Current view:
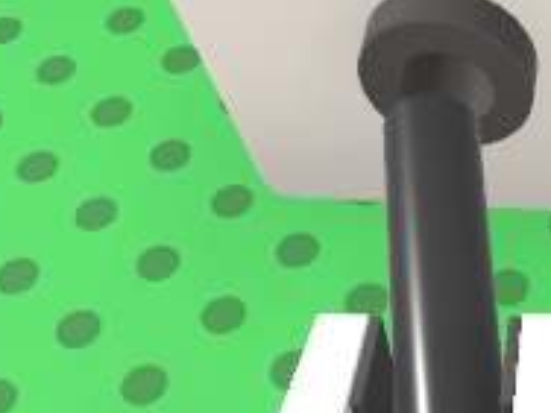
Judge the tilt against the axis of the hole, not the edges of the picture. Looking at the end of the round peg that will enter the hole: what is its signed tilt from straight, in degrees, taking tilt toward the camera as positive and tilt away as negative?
-3.9°
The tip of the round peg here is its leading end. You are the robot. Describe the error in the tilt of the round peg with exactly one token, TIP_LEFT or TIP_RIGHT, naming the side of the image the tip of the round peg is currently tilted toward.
TIP_LEFT
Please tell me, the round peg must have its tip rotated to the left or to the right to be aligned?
To the right.
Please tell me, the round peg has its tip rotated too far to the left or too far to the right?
Too far to the left.
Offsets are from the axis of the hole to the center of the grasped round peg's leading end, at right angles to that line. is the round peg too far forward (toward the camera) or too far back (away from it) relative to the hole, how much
too far back, 3.7 mm
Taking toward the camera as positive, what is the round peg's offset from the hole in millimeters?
-3.7 mm
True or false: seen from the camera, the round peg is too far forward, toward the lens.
False
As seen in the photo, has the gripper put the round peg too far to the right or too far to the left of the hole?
It has put it too far to the left.
